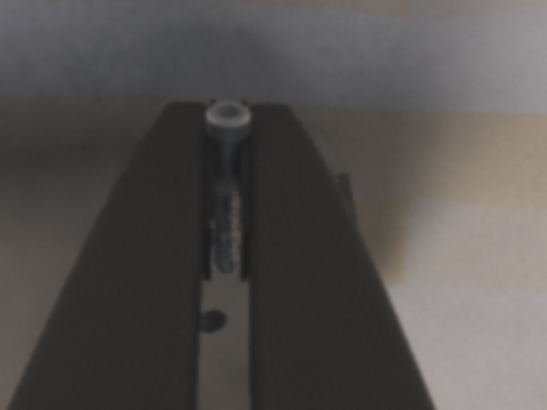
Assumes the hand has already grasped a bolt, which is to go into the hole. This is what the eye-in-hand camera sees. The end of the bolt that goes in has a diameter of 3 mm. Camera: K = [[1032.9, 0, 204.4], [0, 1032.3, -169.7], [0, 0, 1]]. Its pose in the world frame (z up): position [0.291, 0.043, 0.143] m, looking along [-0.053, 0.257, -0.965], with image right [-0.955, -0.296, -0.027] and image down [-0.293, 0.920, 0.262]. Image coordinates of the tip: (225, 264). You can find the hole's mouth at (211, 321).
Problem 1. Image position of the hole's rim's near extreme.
(213, 332)
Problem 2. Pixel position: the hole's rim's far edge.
(209, 310)
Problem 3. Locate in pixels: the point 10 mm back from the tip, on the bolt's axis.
(227, 190)
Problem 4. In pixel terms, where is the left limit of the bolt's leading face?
(212, 265)
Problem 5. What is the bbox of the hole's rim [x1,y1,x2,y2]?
[195, 309, 227, 332]
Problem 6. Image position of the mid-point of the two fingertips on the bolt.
(228, 122)
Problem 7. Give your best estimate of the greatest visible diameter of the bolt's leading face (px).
26
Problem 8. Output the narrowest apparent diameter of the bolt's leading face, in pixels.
19
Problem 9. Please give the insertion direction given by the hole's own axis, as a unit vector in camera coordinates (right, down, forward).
[0.16, 0.95, 0.25]
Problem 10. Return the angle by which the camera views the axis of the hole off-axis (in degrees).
50
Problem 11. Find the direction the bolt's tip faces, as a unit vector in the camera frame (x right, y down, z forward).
[-0.01, 0.95, 0.32]
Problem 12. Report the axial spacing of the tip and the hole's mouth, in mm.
7.0
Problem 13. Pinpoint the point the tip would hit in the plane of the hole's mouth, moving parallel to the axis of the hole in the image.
(235, 316)
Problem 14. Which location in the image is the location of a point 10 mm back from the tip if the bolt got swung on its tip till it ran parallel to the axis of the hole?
(211, 187)
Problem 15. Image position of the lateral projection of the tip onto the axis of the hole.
(201, 269)
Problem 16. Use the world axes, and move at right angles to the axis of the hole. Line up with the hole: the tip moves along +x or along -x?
+x
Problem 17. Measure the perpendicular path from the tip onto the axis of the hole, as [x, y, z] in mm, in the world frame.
[2.5, 1.2, 0.4]
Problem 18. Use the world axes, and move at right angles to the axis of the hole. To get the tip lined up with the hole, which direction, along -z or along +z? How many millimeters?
0.4 mm +z
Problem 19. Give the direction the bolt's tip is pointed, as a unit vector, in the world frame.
[-0.29, 0.96, -0.06]
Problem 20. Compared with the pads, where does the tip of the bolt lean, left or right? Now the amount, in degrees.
0 deg
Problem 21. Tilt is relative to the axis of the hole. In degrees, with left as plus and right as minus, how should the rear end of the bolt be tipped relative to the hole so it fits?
+9°
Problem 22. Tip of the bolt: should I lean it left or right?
Right.
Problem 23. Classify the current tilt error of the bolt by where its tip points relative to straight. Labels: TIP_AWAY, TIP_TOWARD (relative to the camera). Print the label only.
TIP_AWAY
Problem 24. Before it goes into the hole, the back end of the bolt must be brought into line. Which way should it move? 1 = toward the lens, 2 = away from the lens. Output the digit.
2
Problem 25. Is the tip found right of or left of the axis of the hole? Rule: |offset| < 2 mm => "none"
right
